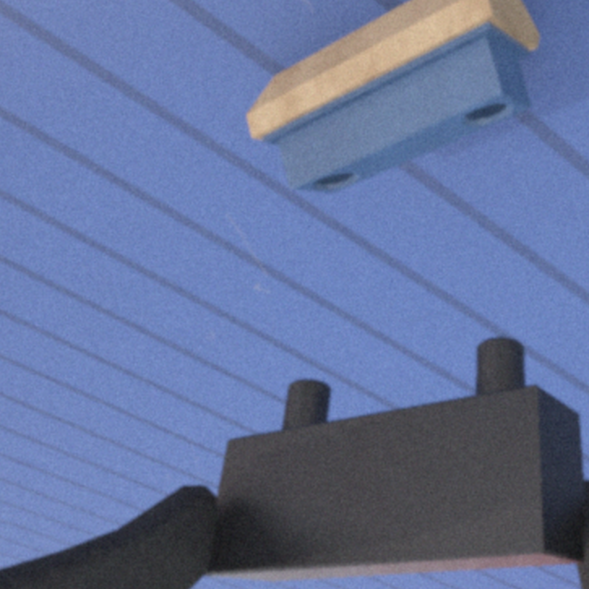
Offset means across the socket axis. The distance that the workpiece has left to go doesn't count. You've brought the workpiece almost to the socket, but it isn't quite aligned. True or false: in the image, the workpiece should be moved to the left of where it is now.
False
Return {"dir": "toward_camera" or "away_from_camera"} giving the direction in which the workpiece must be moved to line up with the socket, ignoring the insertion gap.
{"dir": "away_from_camera"}
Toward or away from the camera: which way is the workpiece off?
Toward the camera
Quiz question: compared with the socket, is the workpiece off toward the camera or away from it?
Toward it
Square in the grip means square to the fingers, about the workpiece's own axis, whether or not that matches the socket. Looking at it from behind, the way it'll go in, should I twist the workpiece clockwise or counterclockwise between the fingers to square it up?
clockwise
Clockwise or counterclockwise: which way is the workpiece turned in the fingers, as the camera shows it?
counterclockwise
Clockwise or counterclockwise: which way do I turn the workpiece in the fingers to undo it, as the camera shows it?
clockwise
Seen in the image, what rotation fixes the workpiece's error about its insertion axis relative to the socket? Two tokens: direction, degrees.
anticlockwise 2.3
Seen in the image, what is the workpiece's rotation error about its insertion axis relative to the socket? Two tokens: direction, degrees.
clockwise 2.3
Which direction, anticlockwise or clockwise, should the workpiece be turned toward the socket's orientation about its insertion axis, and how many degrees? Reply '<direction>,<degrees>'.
anticlockwise,2.3
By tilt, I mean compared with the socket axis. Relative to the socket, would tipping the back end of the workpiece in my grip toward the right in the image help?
Yes
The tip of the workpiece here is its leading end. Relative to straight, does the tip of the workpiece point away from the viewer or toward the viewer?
away
